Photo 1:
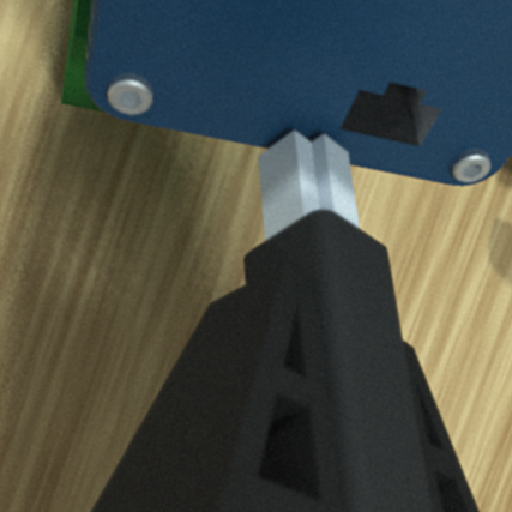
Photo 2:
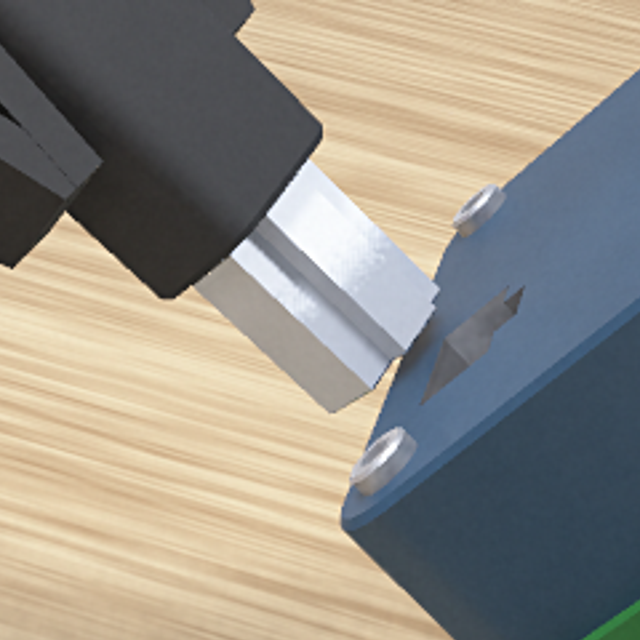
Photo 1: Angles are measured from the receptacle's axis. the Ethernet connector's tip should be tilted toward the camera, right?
no
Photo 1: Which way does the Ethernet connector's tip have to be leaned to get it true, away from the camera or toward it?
Away
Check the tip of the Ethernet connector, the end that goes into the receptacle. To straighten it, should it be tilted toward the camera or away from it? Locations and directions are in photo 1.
Away from it
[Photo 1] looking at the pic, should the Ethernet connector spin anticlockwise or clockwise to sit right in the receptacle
anticlockwise
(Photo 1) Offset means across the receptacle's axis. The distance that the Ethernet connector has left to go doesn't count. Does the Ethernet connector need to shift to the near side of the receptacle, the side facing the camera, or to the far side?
near
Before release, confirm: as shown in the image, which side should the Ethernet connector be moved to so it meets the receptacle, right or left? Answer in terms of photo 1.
Right
